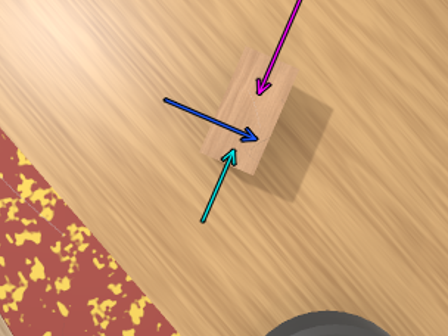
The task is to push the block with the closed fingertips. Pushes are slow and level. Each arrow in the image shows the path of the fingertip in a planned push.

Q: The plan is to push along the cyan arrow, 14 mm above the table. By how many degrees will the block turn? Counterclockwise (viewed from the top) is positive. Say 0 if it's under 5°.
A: 0
